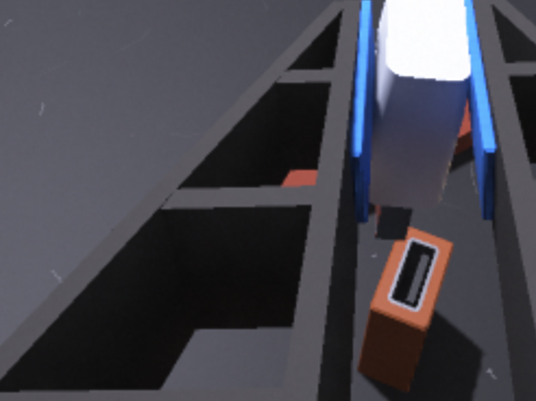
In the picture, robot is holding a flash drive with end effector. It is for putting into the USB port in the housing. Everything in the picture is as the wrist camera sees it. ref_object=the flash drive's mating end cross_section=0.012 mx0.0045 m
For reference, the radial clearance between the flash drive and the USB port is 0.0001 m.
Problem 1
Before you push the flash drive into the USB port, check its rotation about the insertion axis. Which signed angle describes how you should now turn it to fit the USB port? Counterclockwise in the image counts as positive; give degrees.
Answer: -18°

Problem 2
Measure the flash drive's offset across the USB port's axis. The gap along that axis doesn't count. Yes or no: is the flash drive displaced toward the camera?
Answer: Yes

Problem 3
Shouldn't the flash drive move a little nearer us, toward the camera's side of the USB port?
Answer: No

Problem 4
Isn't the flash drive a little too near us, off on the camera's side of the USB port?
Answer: Yes

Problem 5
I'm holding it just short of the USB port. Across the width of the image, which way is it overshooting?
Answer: To the left.
